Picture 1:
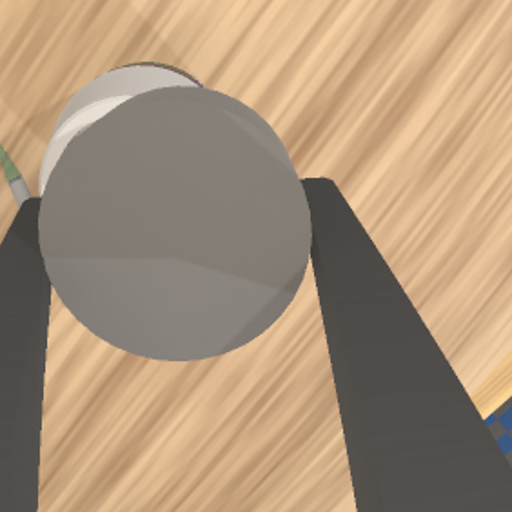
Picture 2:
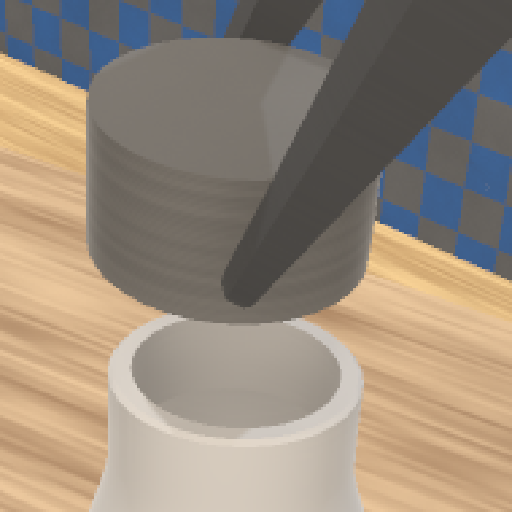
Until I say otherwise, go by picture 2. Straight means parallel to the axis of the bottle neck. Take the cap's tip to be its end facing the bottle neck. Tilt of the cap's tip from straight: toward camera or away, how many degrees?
Away, 3°
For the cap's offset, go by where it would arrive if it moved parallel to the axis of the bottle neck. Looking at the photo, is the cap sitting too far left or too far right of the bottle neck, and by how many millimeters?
Too far left, 2.5 mm
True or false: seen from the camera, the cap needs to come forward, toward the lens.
True
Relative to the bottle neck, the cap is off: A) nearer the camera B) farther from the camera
B
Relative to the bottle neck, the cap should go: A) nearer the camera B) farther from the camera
A
